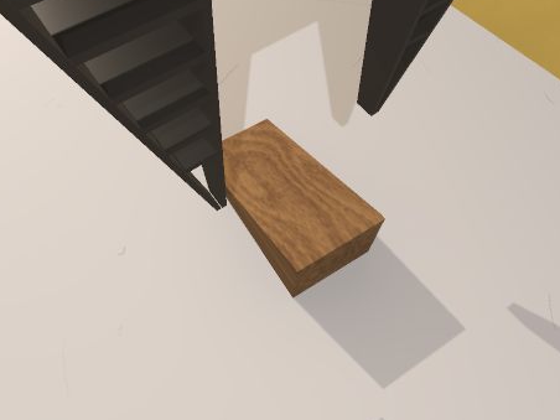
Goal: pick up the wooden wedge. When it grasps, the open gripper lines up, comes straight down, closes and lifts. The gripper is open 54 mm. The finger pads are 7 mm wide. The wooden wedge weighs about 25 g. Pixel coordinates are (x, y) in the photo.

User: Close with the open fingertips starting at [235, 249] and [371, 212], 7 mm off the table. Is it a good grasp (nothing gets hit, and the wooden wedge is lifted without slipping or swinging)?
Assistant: Yes.
